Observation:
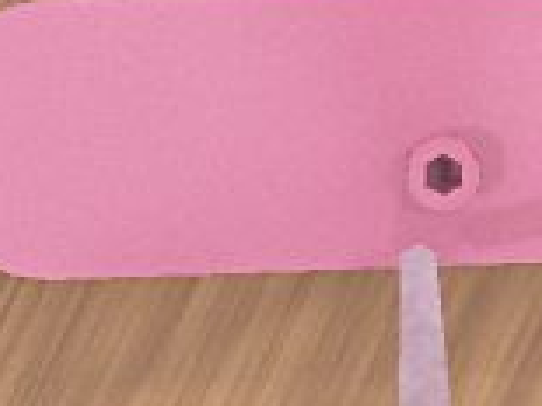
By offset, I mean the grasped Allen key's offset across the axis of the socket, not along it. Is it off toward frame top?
No
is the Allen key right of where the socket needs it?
no
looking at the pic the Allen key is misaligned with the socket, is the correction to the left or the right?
to the right
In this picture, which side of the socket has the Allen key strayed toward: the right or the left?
It has strayed toward the left.
